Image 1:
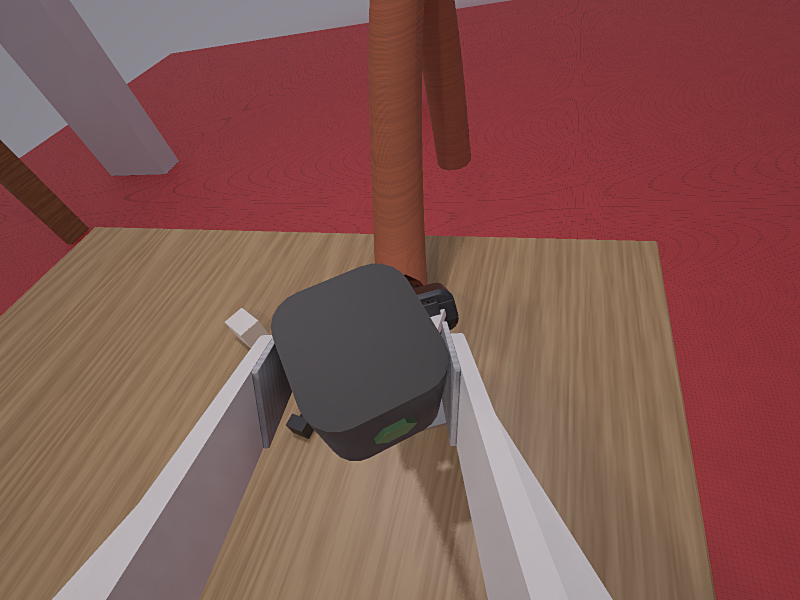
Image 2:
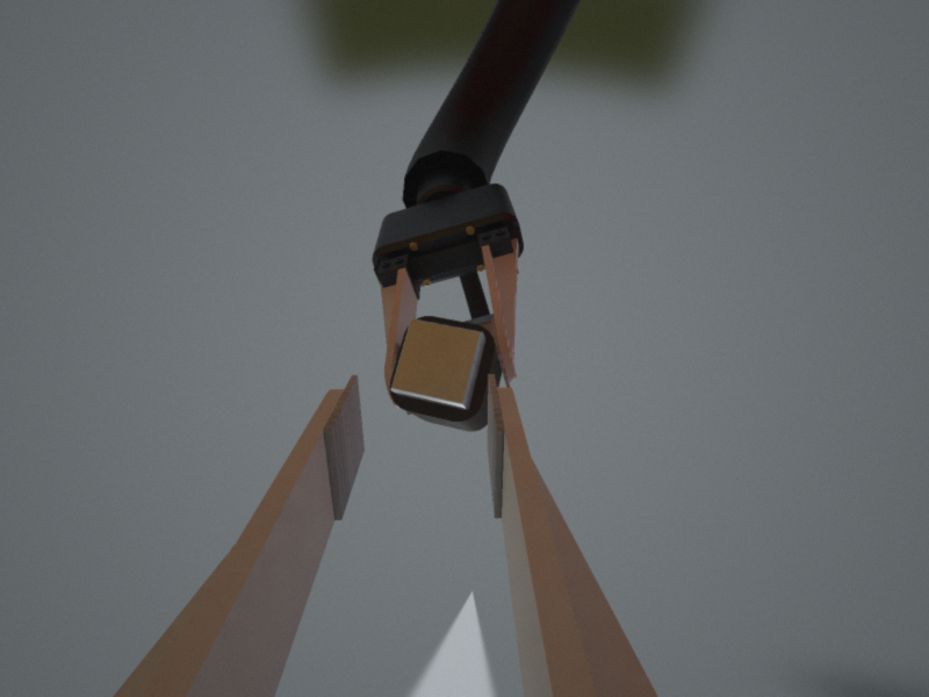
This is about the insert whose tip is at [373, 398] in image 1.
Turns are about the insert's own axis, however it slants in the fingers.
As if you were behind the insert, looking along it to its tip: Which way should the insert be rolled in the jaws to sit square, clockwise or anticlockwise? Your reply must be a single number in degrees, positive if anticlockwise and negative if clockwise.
-25.4
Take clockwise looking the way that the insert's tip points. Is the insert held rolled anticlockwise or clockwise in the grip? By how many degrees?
25.4° anticlockwise
